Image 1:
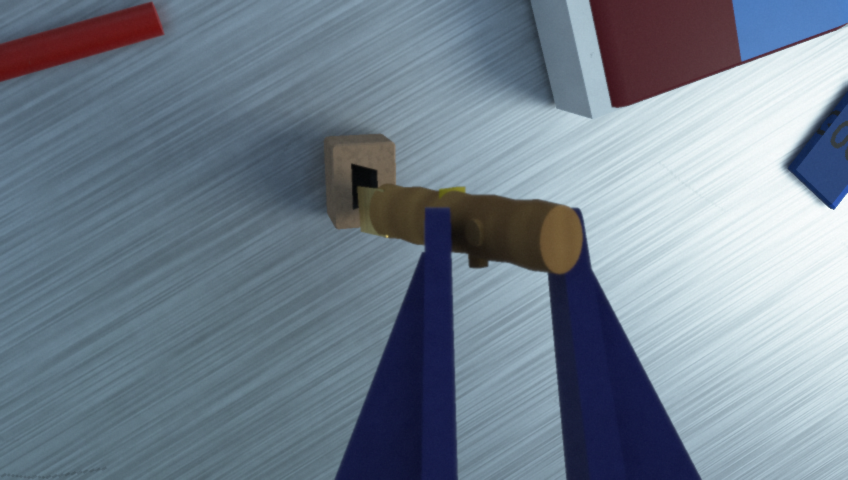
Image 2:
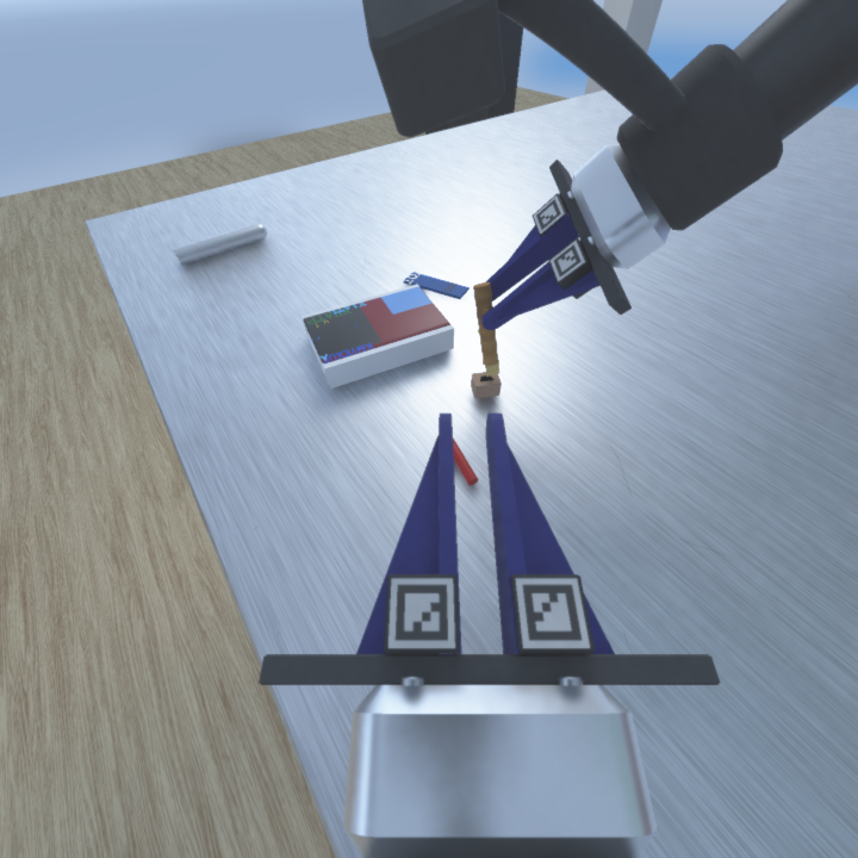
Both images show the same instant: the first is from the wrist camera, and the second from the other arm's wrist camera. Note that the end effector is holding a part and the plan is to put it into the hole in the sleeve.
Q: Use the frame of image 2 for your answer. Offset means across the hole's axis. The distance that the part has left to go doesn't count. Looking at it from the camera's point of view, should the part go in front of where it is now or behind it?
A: front

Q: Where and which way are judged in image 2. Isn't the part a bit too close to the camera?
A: No

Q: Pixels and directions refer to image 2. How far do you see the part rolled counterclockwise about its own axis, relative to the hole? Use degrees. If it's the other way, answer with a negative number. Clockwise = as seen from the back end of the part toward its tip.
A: 0

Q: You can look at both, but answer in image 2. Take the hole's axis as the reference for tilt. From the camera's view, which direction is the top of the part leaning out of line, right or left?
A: Left

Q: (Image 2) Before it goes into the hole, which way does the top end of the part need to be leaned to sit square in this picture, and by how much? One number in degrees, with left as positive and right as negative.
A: -13°

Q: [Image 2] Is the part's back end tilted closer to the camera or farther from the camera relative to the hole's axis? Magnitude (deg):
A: 15° farther

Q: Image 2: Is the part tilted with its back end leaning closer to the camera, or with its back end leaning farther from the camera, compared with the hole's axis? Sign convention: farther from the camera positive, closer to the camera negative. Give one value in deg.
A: 15
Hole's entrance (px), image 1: (364, 186)
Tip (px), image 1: (369, 207)
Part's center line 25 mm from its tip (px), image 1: (432, 218)
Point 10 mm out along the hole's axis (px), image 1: (373, 196)
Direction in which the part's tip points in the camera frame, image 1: [-0.52, -0.11, 0.84]
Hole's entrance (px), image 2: (486, 378)
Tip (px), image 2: (492, 373)
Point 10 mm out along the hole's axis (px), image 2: (487, 367)
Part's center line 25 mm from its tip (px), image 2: (488, 339)
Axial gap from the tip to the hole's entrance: 4 mm
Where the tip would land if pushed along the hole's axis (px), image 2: (491, 377)
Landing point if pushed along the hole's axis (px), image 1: (366, 203)

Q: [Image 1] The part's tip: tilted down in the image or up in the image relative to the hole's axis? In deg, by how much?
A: 7° down

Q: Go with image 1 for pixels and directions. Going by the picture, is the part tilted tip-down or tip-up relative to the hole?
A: tip-down
